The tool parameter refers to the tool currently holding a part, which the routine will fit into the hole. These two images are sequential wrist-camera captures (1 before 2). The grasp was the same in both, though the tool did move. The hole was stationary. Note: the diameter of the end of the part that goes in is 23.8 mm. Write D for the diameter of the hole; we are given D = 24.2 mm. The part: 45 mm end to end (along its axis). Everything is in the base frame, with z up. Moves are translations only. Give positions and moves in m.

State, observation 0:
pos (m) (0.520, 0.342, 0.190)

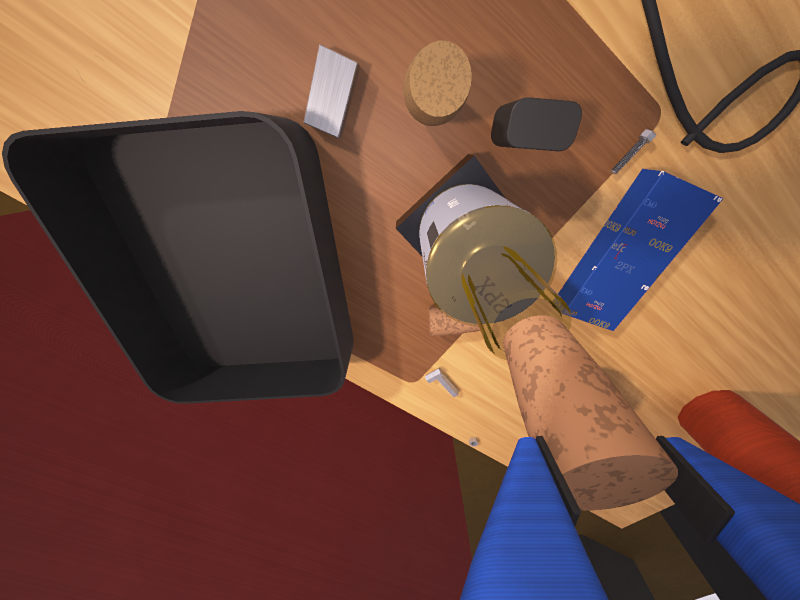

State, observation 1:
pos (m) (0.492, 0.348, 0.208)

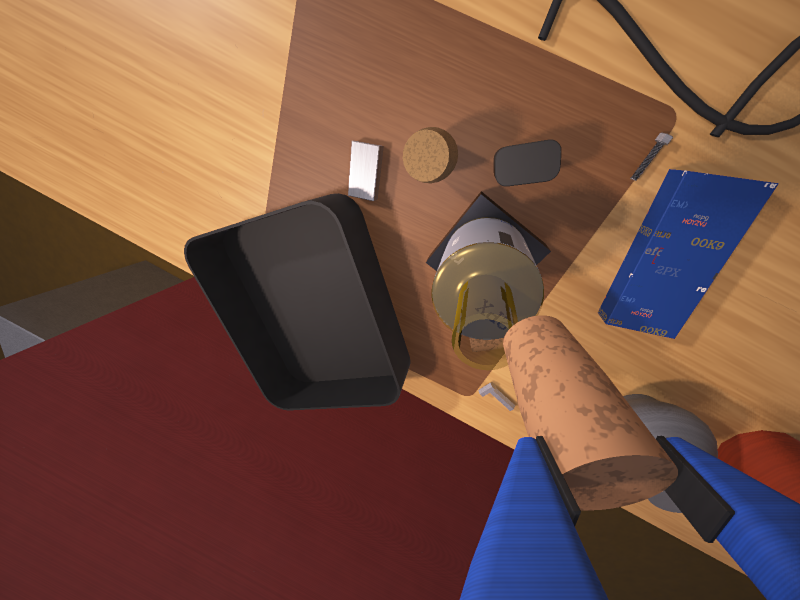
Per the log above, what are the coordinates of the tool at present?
(0.492, 0.348, 0.208)
